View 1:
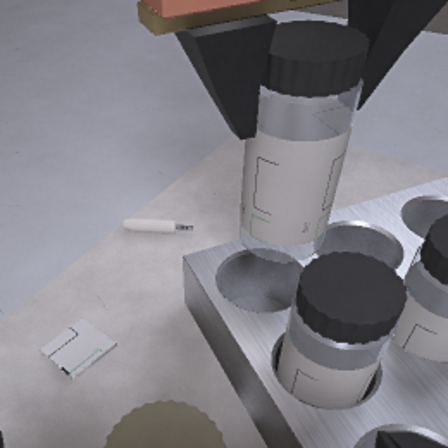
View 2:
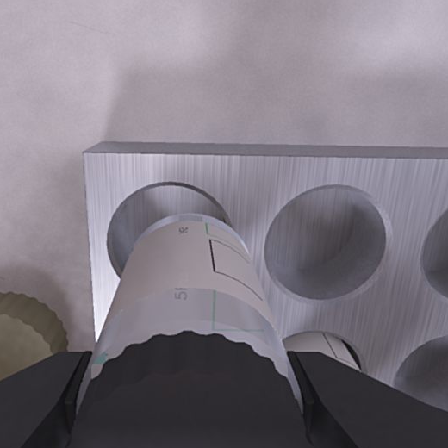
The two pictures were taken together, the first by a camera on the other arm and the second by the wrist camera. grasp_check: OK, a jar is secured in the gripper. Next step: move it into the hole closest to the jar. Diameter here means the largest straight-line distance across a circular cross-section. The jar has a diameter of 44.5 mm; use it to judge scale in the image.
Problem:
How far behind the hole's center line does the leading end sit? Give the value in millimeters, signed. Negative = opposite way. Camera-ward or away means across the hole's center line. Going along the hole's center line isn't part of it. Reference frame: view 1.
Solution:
4.0
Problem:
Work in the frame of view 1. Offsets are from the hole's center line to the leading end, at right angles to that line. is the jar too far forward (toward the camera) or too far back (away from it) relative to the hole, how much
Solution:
too far back, 4.0 mm
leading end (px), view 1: (280,237)
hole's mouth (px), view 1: (261,278)
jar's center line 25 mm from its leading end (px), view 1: (286,196)
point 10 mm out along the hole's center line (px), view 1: (263,265)
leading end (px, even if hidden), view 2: (189,271)
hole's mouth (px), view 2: (170,245)
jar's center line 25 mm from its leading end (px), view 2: (189,301)
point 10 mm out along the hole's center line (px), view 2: (169,253)
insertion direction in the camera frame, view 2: [0.00, -0.36, 0.93]
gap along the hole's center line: 27.6 mm
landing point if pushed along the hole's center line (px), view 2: (189,247)
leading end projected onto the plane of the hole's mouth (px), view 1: (274,275)
